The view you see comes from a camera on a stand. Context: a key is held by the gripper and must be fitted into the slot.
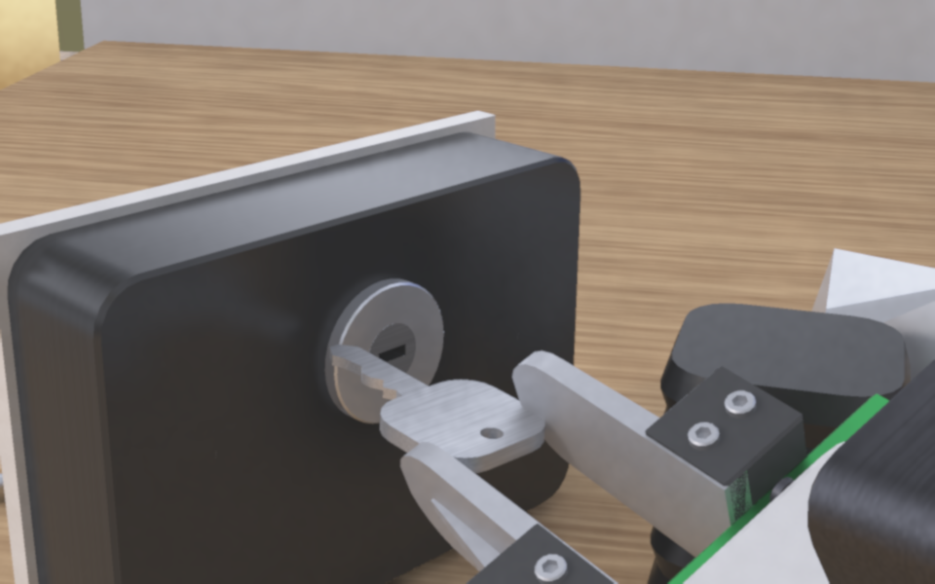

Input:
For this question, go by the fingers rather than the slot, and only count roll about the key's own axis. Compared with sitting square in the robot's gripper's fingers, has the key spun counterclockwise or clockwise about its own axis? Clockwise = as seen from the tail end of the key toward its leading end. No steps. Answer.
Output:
Clockwise
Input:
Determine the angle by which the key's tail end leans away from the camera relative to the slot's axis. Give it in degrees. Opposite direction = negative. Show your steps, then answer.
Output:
If it were straight, the key would be seen about 45° from end-on
It's seen about 45° from end-on
Its tail end leans 45 - 45 = 0°
Answer: 0
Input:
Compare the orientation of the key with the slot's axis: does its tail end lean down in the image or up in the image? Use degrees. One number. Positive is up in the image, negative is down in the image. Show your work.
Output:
Leading end at (334, 350)
30 mm back along its center line: (440, 411)
If it were straight, that would be at (446, 400)
The difference has a component of 12.7 px down in the image
At about 5.79 px/mm, that's 12.7 / 5.79 = 2.2 mm
Its tail end leans asin(2.2 / 30) = 4° that way, so its leading end points up in the image
Answer: -4
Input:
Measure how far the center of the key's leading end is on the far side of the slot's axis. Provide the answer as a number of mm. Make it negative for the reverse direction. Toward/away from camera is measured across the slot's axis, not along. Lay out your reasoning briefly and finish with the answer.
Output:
Leading end at (334, 350), slot at (392, 354)
Gap along the axis ≈ 2.6 mm
Pushed straight in, it lands at (325, 346)
Its miss has a component of 64.0 px closer to the camera
Scale that way ≈ 3.61 px/mm
Offset = 64.0 / 3.61 = 17.7 mm
Answer: -17.7
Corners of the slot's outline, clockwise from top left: (378, 353), (405, 343), (405, 354), (378, 364)
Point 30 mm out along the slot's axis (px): (502, 401)
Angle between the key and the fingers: 6°
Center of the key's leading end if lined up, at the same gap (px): (400, 358)
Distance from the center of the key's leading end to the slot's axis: 18.1 mm
